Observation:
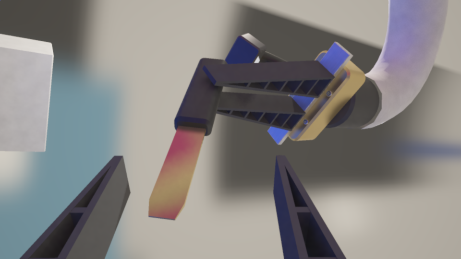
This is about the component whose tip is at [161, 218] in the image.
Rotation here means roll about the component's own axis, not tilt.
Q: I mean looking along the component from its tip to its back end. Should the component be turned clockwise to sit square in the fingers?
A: Yes
